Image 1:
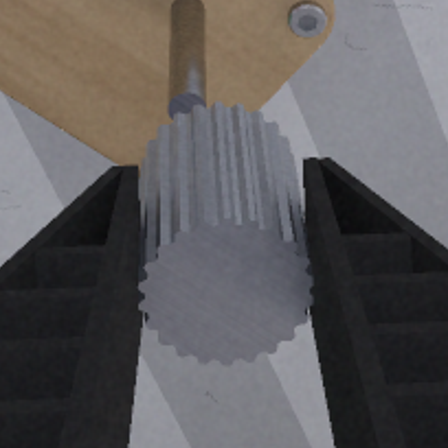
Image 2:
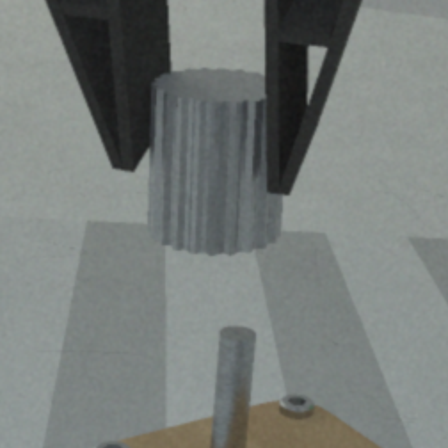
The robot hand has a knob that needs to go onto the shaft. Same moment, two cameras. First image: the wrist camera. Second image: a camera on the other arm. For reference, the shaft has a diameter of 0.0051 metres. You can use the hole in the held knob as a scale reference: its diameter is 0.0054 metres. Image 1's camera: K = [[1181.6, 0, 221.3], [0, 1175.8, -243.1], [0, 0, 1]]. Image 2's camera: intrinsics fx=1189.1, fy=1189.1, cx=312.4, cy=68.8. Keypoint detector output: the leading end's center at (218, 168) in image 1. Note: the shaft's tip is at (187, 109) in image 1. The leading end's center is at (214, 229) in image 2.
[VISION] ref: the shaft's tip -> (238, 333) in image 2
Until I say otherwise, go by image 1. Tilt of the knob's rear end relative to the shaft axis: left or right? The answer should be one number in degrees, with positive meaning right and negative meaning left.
1
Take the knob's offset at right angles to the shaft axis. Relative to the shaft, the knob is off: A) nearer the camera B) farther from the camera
A
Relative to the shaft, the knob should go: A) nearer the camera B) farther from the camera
B
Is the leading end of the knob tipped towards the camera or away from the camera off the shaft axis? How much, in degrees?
3° away
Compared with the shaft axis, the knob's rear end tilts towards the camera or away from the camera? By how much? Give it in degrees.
3° towards
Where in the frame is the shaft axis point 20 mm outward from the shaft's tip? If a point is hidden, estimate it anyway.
(186, 217)
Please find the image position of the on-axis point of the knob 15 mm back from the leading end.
(224, 256)
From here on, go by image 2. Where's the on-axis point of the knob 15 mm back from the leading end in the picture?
(219, 123)
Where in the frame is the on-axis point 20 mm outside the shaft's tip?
(250, 196)
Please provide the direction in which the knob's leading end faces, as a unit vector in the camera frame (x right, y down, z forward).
[-0.06, 0.97, 0.23]
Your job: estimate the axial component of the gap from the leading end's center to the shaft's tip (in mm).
15.5
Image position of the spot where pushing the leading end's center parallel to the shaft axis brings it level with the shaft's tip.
(205, 336)
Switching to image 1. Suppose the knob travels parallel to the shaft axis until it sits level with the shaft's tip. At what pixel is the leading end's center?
(215, 88)
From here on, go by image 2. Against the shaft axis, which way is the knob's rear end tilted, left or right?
left
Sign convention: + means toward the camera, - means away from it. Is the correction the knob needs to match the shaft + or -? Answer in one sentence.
The correction is -.
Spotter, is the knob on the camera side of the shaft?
Yes
